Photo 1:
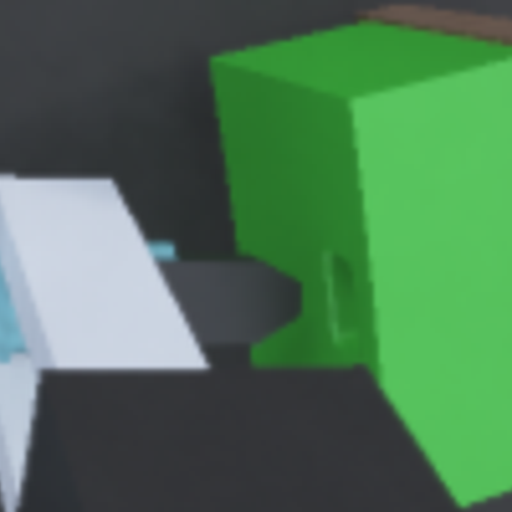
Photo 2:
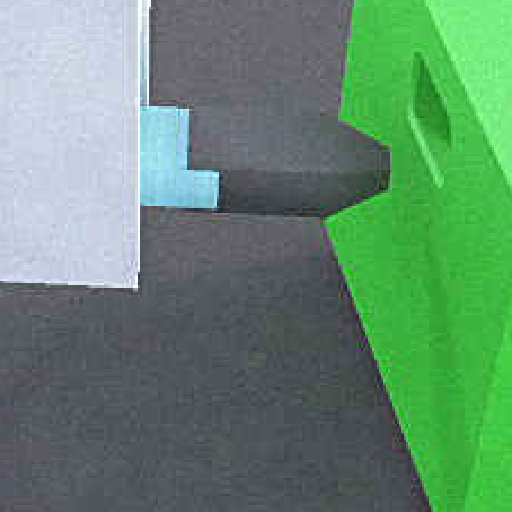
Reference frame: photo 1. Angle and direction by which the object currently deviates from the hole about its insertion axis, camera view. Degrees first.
5° counterclockwise
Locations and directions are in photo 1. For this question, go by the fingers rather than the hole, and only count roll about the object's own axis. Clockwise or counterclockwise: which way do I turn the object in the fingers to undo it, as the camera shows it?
clockwise
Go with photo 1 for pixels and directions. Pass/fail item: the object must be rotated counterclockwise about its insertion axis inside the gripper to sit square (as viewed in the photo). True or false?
False
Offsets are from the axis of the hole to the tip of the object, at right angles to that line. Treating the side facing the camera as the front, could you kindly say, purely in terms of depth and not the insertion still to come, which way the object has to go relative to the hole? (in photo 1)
Toward the front
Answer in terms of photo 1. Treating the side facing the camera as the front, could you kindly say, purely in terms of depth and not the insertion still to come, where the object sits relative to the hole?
Behind it
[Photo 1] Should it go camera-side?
Yes.
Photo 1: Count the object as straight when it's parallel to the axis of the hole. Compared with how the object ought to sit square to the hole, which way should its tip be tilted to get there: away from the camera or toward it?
Toward it
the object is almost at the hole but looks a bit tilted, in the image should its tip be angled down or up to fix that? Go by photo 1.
its tip should be angled up.
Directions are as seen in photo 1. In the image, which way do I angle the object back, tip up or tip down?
Tip up
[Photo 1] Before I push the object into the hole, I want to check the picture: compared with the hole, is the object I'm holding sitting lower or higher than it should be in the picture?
higher
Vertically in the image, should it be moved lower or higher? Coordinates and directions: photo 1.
Lower
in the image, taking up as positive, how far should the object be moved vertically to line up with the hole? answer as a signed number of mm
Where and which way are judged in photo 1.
-2 mm
